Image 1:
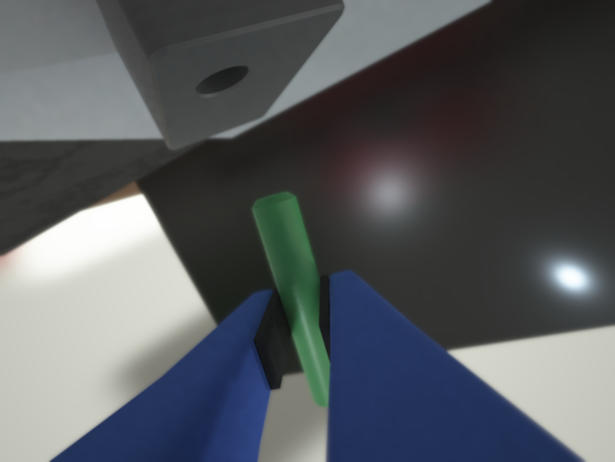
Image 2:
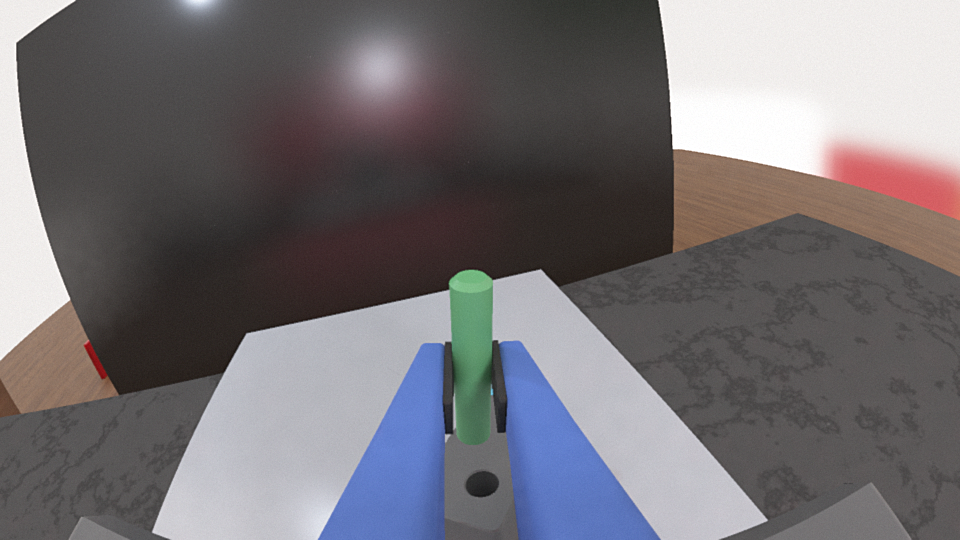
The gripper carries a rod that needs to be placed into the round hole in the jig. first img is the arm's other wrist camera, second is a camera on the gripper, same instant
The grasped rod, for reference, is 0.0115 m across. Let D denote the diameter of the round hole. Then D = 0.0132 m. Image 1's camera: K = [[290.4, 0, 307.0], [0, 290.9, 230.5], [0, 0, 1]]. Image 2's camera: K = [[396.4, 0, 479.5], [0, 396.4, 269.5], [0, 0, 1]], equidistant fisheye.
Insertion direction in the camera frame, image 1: [-0.40, -0.89, -0.21]
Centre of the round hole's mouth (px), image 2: [481, 483]
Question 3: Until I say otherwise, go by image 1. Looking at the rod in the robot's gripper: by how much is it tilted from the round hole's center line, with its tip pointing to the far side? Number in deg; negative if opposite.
+0.3
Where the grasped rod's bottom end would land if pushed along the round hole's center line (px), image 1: [219, 84]
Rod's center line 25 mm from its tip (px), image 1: [299, 285]
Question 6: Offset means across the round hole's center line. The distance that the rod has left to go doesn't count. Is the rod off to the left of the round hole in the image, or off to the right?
It's off to the left.
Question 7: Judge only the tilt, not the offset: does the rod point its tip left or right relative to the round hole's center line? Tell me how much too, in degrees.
8.3 degrees right
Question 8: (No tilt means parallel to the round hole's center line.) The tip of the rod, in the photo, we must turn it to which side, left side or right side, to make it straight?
left
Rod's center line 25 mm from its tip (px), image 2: [472, 382]
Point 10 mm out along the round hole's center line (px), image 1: [243, 124]
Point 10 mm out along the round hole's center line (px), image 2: [478, 468]
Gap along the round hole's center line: 28 mm
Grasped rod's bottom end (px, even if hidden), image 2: [473, 435]
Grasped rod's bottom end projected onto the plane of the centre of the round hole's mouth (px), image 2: [484, 482]
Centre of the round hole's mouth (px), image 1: [223, 82]
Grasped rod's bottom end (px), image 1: [271, 195]
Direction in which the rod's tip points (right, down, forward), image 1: [-0.27, -0.94, -0.19]
